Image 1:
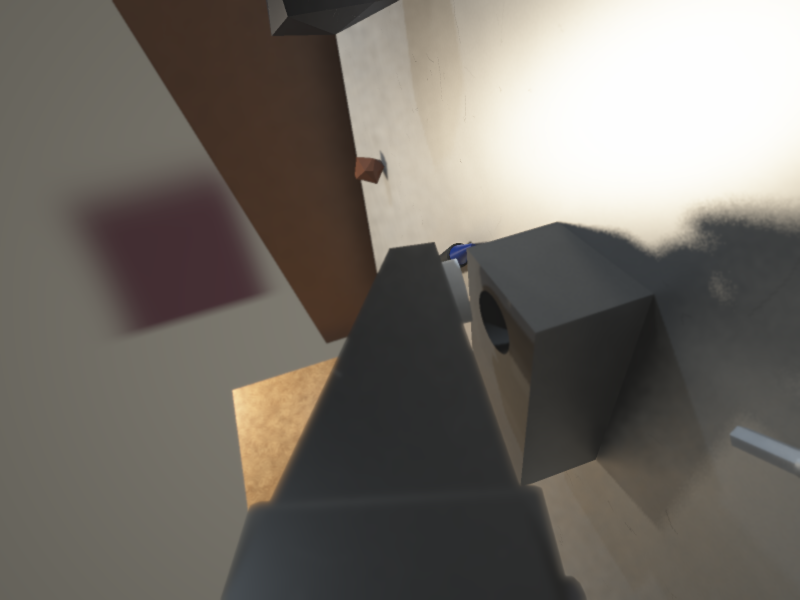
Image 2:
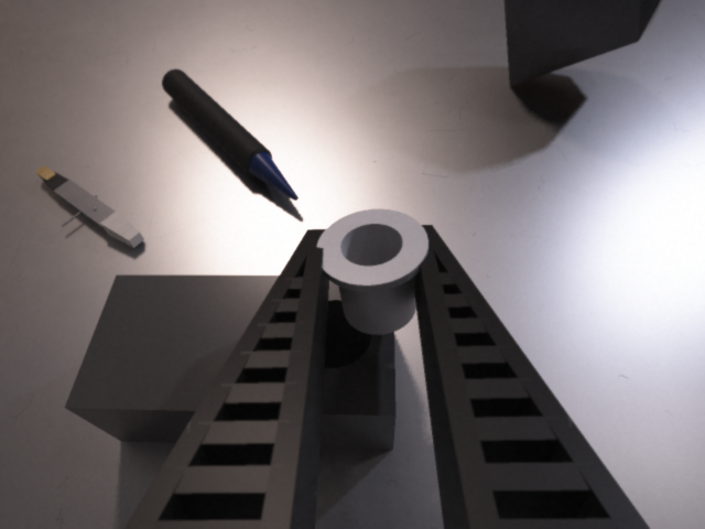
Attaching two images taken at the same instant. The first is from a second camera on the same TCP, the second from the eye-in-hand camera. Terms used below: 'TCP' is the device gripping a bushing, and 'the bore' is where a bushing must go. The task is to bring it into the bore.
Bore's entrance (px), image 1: (493, 322)
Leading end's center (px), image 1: (463, 290)
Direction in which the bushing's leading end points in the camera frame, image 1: [0.97, -0.25, -0.08]
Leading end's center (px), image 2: (379, 305)
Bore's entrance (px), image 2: (334, 332)
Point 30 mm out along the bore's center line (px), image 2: (322, 263)
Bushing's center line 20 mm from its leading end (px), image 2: (371, 244)
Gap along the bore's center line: 6.7 mm
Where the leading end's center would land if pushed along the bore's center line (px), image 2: (379, 318)
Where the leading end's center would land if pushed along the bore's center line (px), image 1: (486, 283)

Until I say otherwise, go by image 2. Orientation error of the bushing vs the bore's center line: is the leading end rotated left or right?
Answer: Right

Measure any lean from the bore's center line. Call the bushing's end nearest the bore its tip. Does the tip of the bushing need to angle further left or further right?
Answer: Further left

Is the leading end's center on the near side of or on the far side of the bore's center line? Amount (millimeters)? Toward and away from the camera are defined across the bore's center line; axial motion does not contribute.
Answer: Far side, 2.8 mm

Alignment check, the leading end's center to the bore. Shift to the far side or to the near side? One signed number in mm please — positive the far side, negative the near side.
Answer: -2.8

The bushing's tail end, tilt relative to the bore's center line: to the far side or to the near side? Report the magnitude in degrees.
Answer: Far side, 11°

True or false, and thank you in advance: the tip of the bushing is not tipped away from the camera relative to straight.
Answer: True

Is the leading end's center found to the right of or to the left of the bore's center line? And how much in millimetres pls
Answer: Right, 11.8 mm
